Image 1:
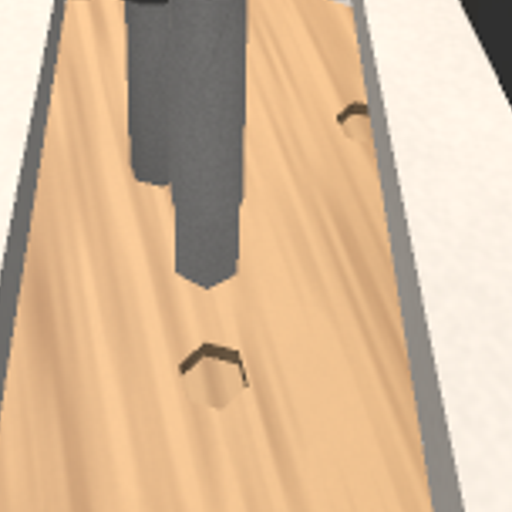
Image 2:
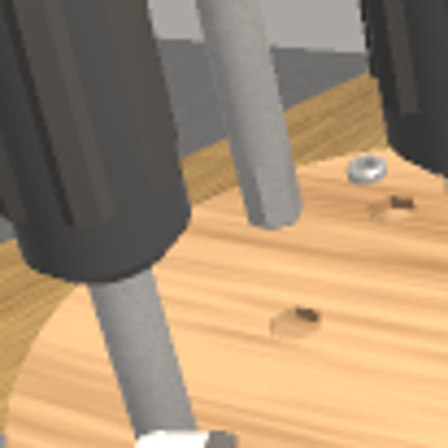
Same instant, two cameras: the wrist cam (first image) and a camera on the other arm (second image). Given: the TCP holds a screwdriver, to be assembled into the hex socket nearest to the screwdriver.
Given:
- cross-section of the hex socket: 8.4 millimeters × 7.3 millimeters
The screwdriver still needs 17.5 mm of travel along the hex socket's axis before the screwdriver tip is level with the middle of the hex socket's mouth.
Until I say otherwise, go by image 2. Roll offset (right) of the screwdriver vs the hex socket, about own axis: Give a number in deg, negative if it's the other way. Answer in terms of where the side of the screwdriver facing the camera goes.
-14
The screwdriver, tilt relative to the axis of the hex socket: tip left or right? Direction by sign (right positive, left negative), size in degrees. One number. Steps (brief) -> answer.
Tip at (276, 217)
20 mm back along its center line: (246, 85)
If it were straight, that would be at (249, 86)
The difference has a component of 2.9 px left
At about 7.81 px/mm, that's 2.9 / 7.81 = 0.4 mm
Its back end leans asin(0.4 / 20) = 1° that way, so its tip points right
=> +1
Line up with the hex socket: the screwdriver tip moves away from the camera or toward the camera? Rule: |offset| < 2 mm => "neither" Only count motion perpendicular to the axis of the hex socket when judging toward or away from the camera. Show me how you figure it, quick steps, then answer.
Image 2: tip at (276, 217), hex socket at (294, 323)
Image 1: tip at (206, 260), hex socket at (213, 375)
Let g be the gap along the axis, d the offset away from image 2's camera, and s the offset to the right in image 2
s ≈ 0.7 mm
In image 2 it looks 14.4 mm out along the axis: 0.81 g + 0.58 d = 14.4
In image 1 it looks 10.5 mm out along the axis: 0.59 g - 0.63 d + 0.5 s = 10.5
Solving: g = 17.5 mm, d = 0.3 mm
=> neither
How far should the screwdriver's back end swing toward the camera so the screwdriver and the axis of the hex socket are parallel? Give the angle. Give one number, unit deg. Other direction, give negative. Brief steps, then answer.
Tip at (276, 217)
20 mm back along its center line: (246, 85)
If it were straight, that would be at (249, 86)
The difference has a component of 1.1 px away from the camera
At about 3.37 px/mm, that's 1.1 / 3.37 = 0.3 mm
Its back end leans asin(0.3 / 20) = 1° that way, so its tip points toward the camera
=> +1
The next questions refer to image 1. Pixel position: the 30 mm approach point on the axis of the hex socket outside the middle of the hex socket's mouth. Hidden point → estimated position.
(213, 175)
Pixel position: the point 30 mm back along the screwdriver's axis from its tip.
(208, 46)
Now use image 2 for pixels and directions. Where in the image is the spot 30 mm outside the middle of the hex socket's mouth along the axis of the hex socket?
(254, 139)
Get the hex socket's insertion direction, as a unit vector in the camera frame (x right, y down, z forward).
[0.12, 0.87, 0.49]
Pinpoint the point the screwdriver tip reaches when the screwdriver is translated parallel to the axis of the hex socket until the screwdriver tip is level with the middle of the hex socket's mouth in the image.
(299, 321)
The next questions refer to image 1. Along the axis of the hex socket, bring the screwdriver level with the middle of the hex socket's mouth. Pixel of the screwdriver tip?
(207, 373)
